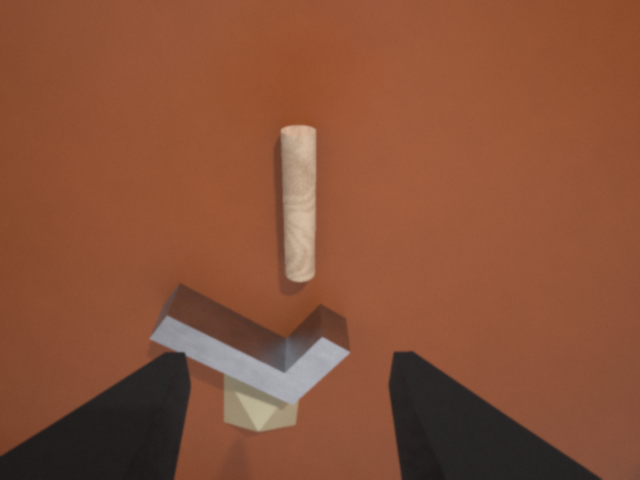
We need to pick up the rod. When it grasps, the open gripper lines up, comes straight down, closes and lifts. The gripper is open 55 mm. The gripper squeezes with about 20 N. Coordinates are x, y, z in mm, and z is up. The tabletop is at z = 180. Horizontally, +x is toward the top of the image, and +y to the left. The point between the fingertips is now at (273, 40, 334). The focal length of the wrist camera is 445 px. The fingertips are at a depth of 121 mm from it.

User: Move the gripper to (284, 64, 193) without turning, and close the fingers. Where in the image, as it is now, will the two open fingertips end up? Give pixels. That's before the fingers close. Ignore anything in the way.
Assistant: (196, 147) and (301, 148)

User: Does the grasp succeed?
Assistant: No
